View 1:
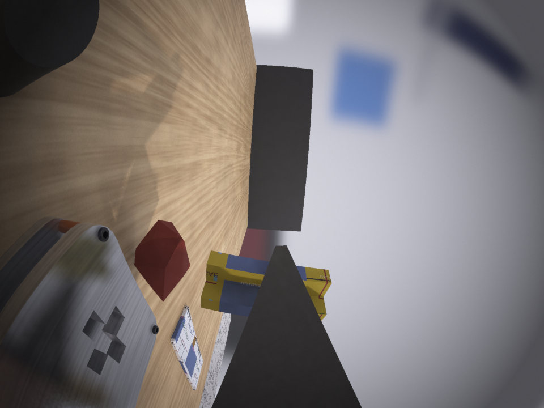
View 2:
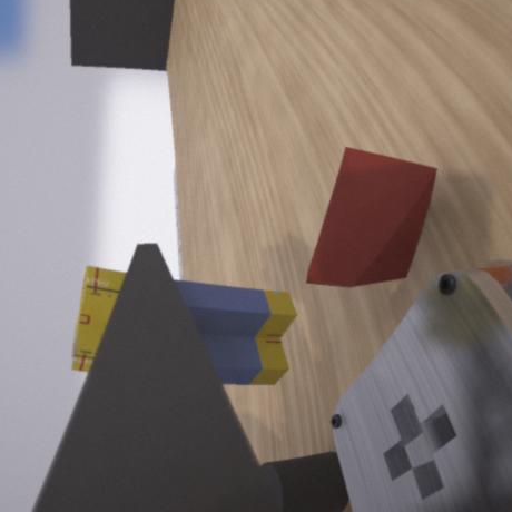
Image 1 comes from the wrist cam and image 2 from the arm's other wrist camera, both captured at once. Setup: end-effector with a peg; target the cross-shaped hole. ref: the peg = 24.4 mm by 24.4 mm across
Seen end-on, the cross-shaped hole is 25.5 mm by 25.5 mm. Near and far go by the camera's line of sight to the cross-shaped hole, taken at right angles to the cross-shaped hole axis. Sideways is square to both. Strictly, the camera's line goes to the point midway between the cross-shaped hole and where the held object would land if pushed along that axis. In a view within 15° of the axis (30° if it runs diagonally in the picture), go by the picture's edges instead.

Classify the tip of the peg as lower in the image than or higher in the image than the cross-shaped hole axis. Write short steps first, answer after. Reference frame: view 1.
Tip at (208, 278), cross-shaped hole at (106, 340)
Gap along the axis ≈ 29.2 mm
Pushed straight in, it lands at (145, 268)
Its miss has a component of 80.4 px toward the top of the picture
Scale that way ≈ 2.52 px/mm
Offset = 80.4 / 2.52 = 31.9 mm
Answer: Higher

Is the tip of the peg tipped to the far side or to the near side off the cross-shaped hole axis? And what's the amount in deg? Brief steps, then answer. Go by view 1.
If it were straight, the peg would be seen about 76° from end-on
It's seen about 83° from end-on
Its tail end leans 83 - 76 = 7° to the far side, so its tip points to the near side
Answer: Near side, 7°

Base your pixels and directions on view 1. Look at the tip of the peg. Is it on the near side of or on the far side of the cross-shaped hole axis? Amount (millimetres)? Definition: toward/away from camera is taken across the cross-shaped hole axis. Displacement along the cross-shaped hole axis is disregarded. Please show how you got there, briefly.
View 1: tip at (208, 278), cross-shaped hole at (106, 340)
View 2: tip at (270, 335), cross-shaped hole at (416, 446)
Let g be the gap along the axis, d the offset away from view 1's camera, and s the offset downward in view 1
s ≈ -31.9 mm
In view 1 it looks 29.6 mm out along the axis: 0.8 g + 0.58 d + 0.14 s = 29.6
In view 2 it looks 27.3 mm out along the axis: 0.76 g - 0.48 d - 0.44 s = 27.3
Solving: g = 29.2 mm, d = 18.5 mm
Answer: Far side, 18.5 mm

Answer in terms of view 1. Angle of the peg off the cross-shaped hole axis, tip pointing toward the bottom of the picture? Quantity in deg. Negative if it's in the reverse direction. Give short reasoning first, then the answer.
Tip at (208, 278)
30 mm back along its center line: (281, 290)
If it were straight, that would be at (283, 283)
The difference has a component of 5.4 px toward the bottom of the picture
At about 2.42 px/mm, that's 5.4 / 2.42 = 2.2 mm
Its tail end leans asin(2.2 / 30) = 4° that way, so its tip points toward the top of the picture
Answer: -4
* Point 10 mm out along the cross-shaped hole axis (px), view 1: (129, 349)
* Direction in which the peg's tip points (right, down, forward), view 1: [-0.98, -0.19, -0.10]
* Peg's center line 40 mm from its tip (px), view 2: (107, 319)
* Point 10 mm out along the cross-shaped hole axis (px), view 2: (383, 457)
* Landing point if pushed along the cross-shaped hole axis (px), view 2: (366, 326)

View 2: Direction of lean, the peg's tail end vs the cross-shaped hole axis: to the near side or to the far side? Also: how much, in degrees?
Near side, 8°

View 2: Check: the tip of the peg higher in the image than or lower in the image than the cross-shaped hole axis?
Higher

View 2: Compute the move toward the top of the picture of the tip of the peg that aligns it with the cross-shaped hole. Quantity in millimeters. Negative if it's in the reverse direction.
-33.4
